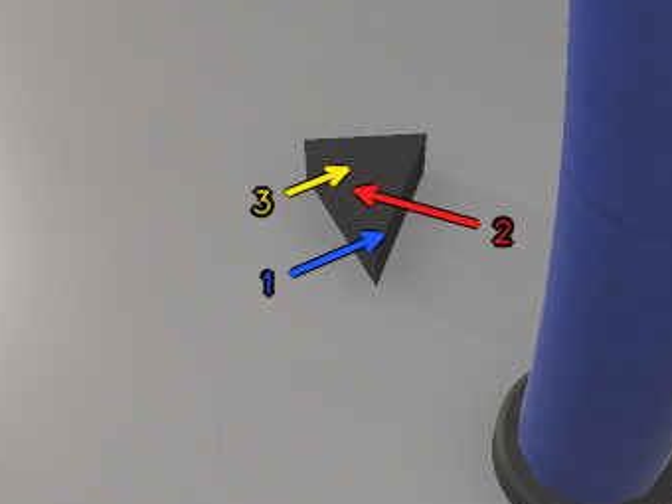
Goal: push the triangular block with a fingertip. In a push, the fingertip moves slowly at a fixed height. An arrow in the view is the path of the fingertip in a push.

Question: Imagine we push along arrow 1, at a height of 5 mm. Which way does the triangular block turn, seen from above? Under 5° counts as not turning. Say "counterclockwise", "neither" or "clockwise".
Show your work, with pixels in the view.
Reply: The push goes from (292, 273) to (380, 235).
In the view, it goes mostly right.
The center of mass is at (369, 192). Projected to the push's height, it's at (369, 204).
The push's line passes below the center of mass.
Pushing right, below the center of mass, turns it counterclockwise.
Answer: counterclockwise
